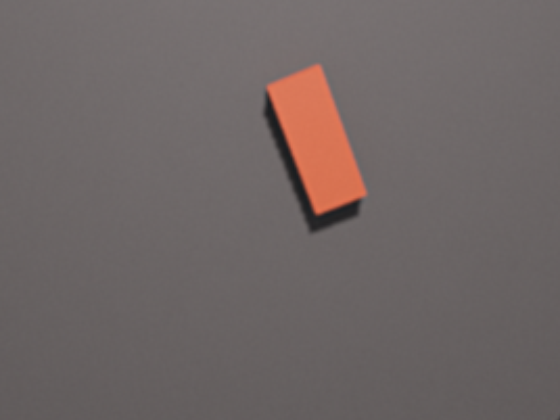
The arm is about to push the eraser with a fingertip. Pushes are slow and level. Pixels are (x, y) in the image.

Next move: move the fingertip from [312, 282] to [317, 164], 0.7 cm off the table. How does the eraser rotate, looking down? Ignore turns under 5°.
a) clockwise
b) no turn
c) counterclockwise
b
